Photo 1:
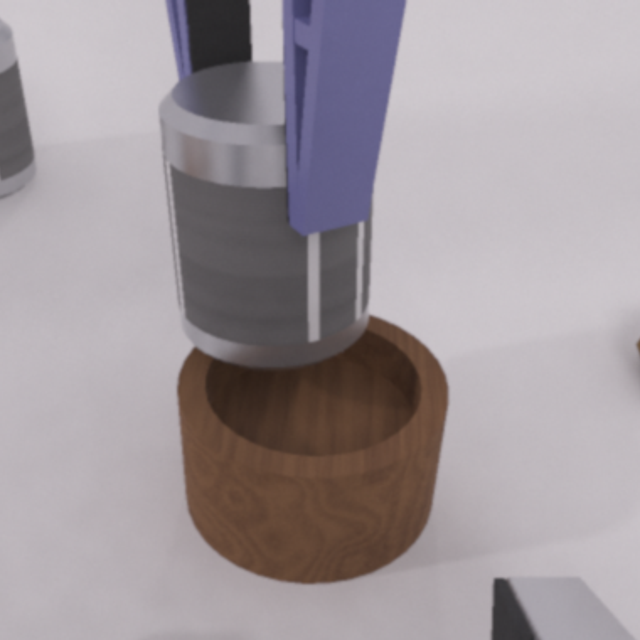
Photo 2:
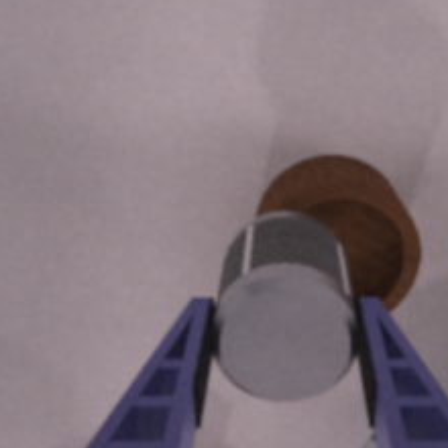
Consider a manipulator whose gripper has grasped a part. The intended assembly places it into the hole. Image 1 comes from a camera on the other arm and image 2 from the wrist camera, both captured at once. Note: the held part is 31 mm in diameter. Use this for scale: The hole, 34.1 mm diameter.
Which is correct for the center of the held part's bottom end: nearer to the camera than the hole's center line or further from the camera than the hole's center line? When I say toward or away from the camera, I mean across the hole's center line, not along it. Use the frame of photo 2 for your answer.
Nearer
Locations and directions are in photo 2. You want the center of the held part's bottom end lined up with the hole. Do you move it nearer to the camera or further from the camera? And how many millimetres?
3.5 mm further
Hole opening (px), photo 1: (313, 381)
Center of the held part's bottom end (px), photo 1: (275, 324)
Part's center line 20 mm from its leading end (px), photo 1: (271, 213)
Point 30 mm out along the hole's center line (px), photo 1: (320, 211)
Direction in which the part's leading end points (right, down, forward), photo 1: [-0.01, 0.80, 0.60]
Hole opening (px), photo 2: (339, 261)
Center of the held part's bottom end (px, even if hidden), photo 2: (285, 264)
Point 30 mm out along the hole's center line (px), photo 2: (358, 319)
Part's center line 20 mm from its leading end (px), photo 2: (285, 302)
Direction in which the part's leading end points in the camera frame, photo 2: [0.00, -0.46, 0.89]
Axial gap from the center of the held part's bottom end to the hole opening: 1.8 mm
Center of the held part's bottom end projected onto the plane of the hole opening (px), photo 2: (284, 261)
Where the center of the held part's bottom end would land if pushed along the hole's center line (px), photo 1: (275, 333)
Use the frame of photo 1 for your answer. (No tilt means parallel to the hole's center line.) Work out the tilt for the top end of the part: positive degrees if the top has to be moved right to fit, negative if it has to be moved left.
+1.9°
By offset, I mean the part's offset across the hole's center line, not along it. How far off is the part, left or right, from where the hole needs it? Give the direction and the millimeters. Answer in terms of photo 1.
6.4 mm left
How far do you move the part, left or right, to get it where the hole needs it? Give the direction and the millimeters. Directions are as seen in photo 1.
6.4 mm right
